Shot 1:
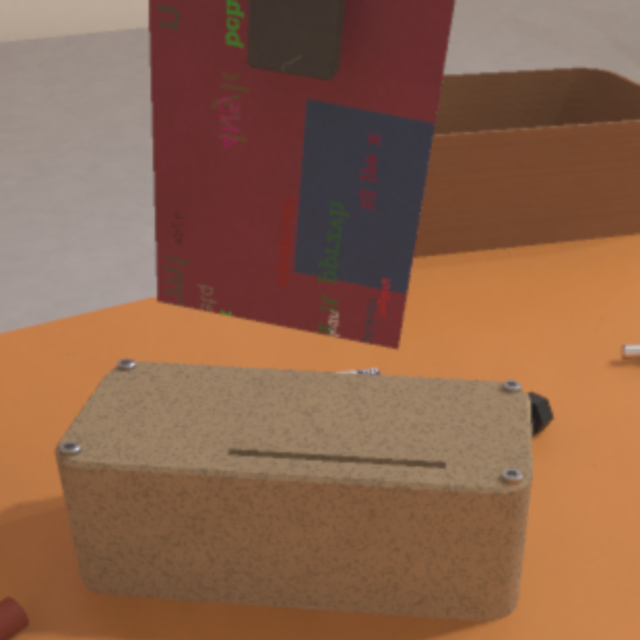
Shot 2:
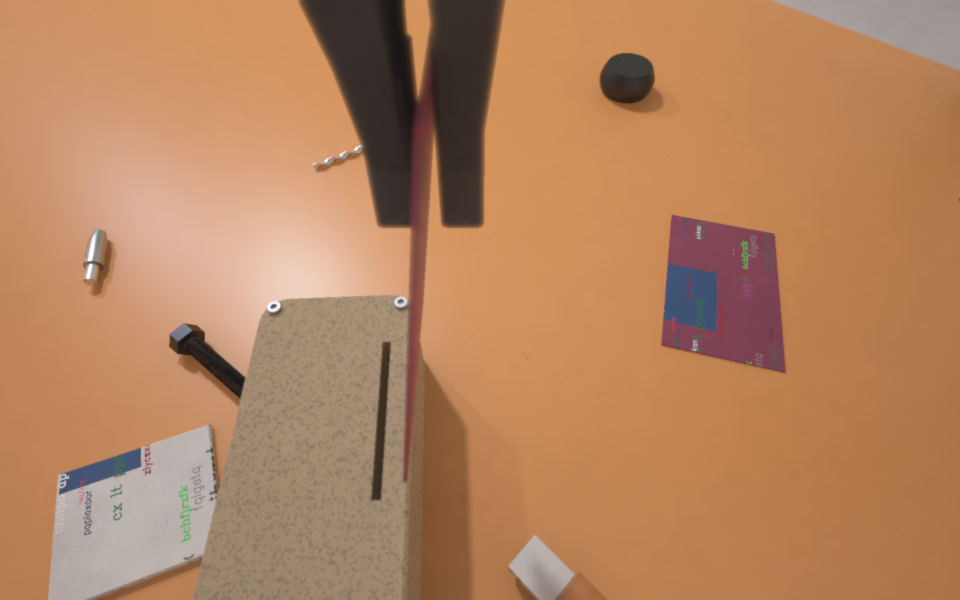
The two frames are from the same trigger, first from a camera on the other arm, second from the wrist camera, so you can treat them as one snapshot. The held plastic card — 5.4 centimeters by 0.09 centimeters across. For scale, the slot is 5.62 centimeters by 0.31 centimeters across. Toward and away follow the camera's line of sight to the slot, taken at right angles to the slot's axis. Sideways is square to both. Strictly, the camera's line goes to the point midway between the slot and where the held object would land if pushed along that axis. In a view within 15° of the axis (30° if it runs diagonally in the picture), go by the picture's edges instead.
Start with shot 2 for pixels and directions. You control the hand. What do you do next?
Swing the held plastic card's top 9° left and 5° toward the camera, pivoting on its tip. Roll it 3° counterclockwise, as seen from its top. Move the held plastic card 11.7 mm left and 14.4 mm away from the camera. Then guide it straight in.
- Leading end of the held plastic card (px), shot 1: (277, 325)
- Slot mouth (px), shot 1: (336, 458)
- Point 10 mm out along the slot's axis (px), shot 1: (335, 424)
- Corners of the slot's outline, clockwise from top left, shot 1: (229, 448), (446, 462), (445, 468), (226, 454)
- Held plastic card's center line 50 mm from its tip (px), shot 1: (293, 93)
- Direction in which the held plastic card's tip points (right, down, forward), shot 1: [-0.13, 0.70, 0.70]
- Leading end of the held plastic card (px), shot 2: (414, 381)
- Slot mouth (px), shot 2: (381, 413)
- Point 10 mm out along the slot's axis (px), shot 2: (377, 401)
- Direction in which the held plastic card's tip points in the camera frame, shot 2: [-0.12, 0.68, 0.72]
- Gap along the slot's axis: 42.8 mm
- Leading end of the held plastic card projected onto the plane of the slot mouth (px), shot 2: (428, 440)
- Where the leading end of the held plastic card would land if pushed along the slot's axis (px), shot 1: (286, 489)
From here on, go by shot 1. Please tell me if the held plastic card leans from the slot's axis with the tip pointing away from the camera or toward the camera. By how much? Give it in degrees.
Away, 9°
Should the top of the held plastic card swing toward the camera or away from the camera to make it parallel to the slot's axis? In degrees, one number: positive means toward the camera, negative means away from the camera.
-9
